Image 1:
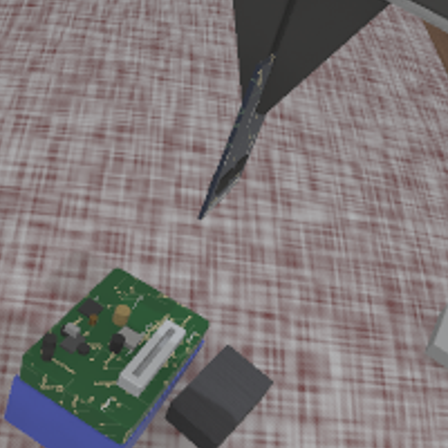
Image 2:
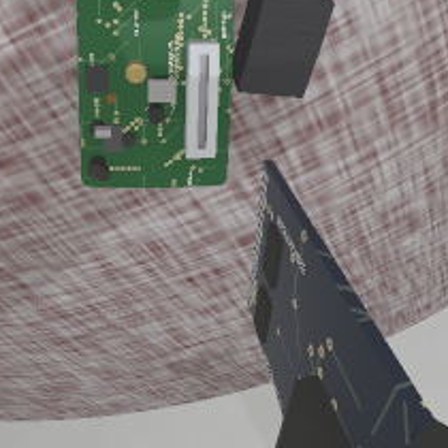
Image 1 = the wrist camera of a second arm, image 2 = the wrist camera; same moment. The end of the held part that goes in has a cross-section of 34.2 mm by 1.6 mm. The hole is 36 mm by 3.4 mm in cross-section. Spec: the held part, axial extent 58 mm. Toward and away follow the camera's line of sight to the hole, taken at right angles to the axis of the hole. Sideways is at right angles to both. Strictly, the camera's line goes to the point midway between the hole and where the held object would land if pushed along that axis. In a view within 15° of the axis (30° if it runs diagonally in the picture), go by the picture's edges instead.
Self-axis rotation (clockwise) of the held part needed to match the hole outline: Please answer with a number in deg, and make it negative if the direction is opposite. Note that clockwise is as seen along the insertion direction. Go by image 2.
0
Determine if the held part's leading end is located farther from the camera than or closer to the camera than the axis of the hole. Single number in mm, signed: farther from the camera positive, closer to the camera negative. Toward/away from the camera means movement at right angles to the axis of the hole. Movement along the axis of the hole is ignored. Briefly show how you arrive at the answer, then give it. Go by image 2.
Image 2: tip at (259, 236), hole at (203, 103)
Image 1: tip at (219, 199), hole at (155, 351)
Let g be the gap along the axis, d the offset away from image 2's camera, and s the offset to the right in image 2
s ≈ 0.3 mm
In image 2 it looks 28.9 mm out along the axis: 0.35 g + 0.94 d = 28.9
In image 1 it looks 57.8 mm out along the axis: 0.69 g - 0.71 d + 0.13 s = 57.8
Solving: g = 83.4 mm, d = -0.3 mm
=> -0.3
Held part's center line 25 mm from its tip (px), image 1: (242, 140)
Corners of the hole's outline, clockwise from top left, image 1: (170, 326), (176, 330), (138, 377), (131, 373)
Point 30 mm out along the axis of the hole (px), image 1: (175, 303)
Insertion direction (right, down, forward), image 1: [-0.21, 0.68, 0.71]
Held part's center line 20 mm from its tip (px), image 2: (287, 302)
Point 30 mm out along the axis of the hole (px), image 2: (216, 136)
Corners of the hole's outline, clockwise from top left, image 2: (199, 54), (209, 54), (206, 149), (196, 149)
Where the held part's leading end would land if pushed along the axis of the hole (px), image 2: (203, 102)
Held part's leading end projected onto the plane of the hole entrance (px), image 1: (155, 351)
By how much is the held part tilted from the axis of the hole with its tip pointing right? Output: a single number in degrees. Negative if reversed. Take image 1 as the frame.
0
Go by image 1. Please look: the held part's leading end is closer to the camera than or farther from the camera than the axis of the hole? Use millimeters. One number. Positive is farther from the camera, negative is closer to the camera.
0.2
